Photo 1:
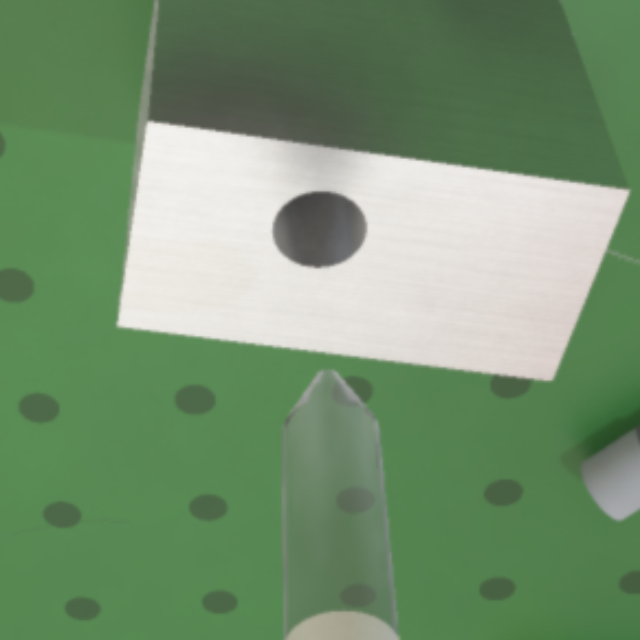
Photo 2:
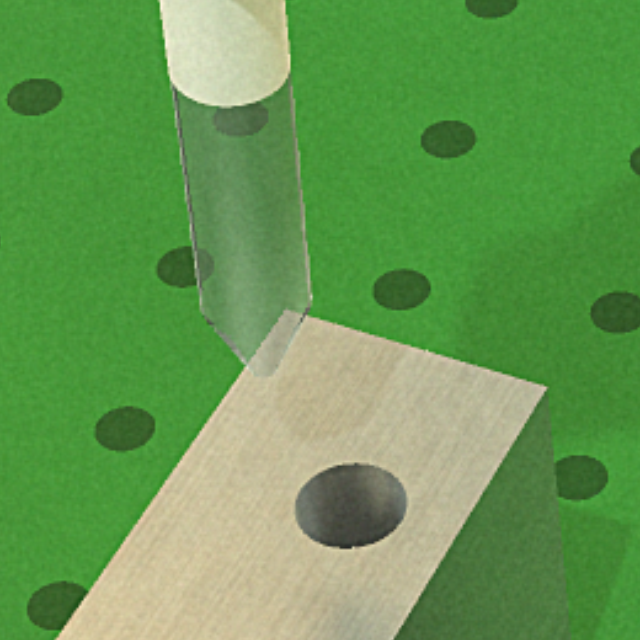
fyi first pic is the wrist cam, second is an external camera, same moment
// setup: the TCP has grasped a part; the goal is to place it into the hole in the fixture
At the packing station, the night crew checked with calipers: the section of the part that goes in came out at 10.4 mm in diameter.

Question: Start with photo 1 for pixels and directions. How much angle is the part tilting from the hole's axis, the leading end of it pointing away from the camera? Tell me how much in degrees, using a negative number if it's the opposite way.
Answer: 3
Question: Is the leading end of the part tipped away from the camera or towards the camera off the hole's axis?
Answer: Away
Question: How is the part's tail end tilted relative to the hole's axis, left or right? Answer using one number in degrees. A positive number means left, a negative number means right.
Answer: 1
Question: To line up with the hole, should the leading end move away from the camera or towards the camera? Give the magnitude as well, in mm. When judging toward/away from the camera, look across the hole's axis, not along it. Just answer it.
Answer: 6.4 mm towards
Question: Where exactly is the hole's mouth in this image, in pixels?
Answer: (319, 230)
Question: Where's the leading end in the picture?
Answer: (327, 378)
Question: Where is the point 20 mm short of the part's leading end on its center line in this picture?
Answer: (334, 505)
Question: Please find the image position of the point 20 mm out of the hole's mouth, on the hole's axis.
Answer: (327, 340)
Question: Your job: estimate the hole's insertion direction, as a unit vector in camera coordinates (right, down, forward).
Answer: [-0.01, -0.64, 0.77]
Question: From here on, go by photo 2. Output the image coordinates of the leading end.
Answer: (263, 367)
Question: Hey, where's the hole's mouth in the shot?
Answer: (350, 505)
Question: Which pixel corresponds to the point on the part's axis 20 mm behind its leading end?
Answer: (246, 217)
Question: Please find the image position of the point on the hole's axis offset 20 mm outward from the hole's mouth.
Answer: (328, 369)
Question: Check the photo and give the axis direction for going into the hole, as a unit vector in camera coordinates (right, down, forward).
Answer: [-0.03, 0.64, 0.76]
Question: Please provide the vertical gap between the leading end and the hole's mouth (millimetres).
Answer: 19.0
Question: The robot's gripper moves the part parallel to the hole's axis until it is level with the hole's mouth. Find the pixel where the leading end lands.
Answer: (288, 497)
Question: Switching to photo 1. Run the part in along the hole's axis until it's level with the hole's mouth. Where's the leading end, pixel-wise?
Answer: (320, 273)
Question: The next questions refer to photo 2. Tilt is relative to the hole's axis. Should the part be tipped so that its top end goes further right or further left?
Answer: left
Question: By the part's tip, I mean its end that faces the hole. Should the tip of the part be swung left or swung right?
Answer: It should be swung right.
